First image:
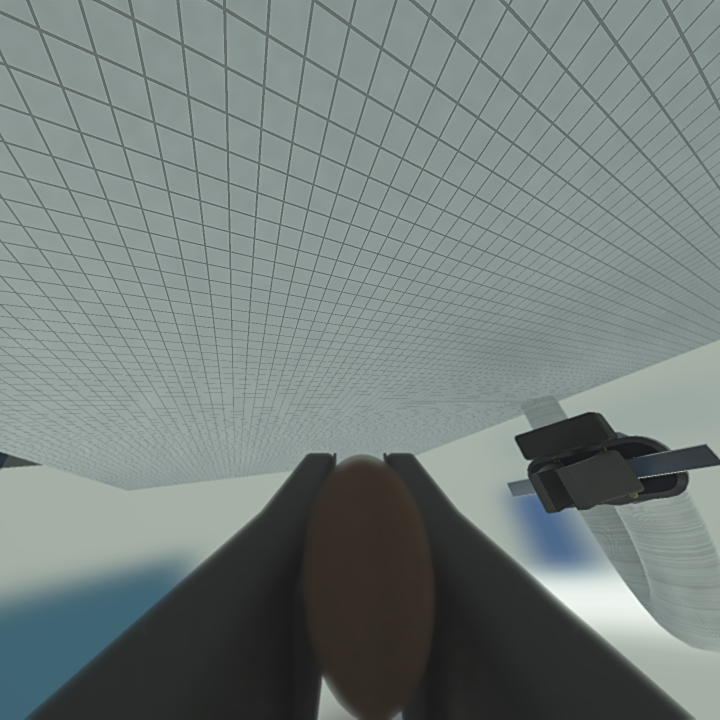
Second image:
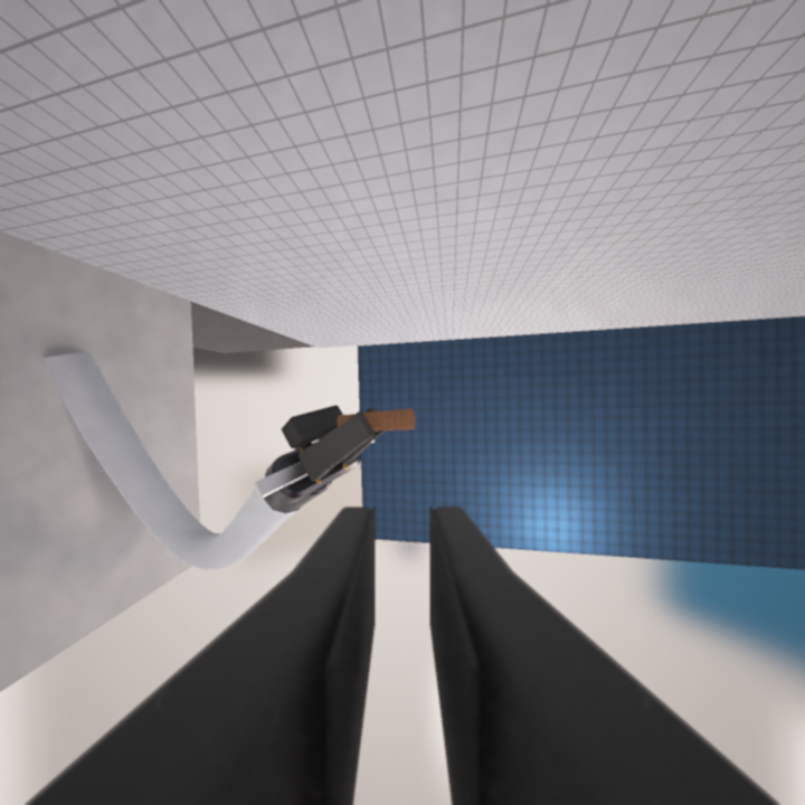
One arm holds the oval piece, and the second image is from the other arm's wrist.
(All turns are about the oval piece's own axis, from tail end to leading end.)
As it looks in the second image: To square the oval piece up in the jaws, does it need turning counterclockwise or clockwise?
Counterclockwise

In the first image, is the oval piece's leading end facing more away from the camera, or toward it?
Away

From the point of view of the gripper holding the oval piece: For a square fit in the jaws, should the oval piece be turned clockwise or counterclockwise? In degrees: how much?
5 degrees clockwise
